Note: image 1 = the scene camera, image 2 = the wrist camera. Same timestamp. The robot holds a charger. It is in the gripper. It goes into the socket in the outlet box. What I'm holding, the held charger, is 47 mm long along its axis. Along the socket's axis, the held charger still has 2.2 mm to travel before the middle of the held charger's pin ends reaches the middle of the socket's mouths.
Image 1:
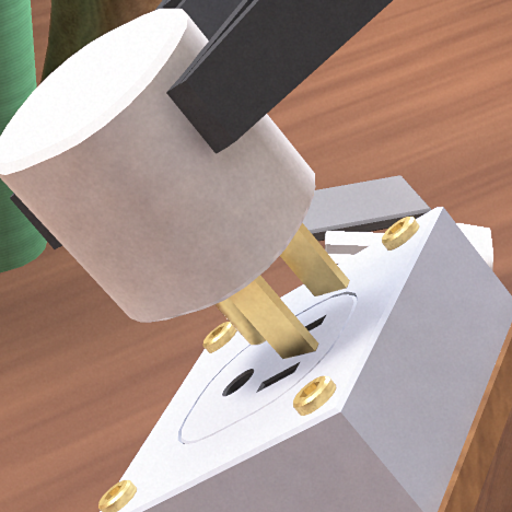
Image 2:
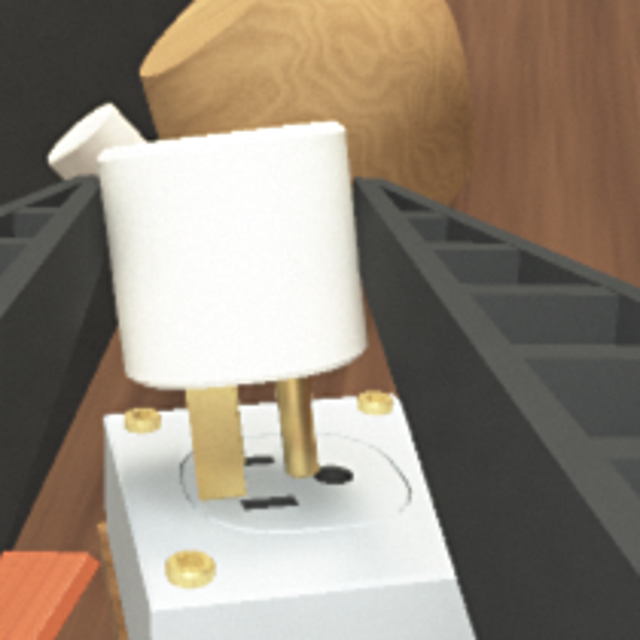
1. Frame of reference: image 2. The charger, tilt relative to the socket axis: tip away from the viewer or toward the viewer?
Toward
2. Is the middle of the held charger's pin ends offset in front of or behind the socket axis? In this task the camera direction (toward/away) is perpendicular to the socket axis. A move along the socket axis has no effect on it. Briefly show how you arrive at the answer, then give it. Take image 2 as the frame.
Image 2: tip at [260, 478], socket at [293, 478]
Image 1: tip at [292, 328], socket at [266, 367]
Let g be the gap along the axis, d the offset away from image 2's camera, and s the offset to the right in image 2
s ≈ -4.6 mm
In image 2 it looks -0.2 mm out along the axis: 0.89 g + 0.46 d + 0.01 s = -0.2
In image 1 it looks 6.5 mm across the axis (right is positive): -0.78 d - 0.62 s = 6.5
Solving: g = 2.2 mm, d = -4.7 mm
Answer: In front
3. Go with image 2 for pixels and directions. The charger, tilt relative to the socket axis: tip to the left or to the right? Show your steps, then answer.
Tip at [260, 478]
30 mm back along its center line: [235, 265]
If it were straight, that would be at [265, 270]
The difference has a component of 31.1 px to the left
At about 7.5 px/mm, that's 31.1 / 7.5 = 4.1 mm
Its back end leans asin(4.1 / 30) = 8° that way, so its tip points to the right
Answer: Right
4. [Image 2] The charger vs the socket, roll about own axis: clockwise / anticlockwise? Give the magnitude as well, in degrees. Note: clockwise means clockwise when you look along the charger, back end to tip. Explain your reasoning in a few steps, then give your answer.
Across its tip, its midline runs from [202, 484] to [319, 472]
Matched to the socket, that would run from [202, 488] to [317, 468]
So it's rolled about 12° clockwise
Answer: Clockwise, 12 degrees
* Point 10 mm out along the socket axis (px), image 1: [223, 316]
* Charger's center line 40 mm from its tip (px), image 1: [118, 126]
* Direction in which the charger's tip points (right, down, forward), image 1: [0.60, 0.65, 0.46]
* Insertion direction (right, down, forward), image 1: [0.62, 0.73, 0.28]
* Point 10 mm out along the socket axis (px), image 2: [295, 413]
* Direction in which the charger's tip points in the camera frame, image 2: [0.12, 0.99, 0.11]
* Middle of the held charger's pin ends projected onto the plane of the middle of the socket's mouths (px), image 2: [260, 492]
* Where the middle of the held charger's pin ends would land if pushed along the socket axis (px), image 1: [301, 339]
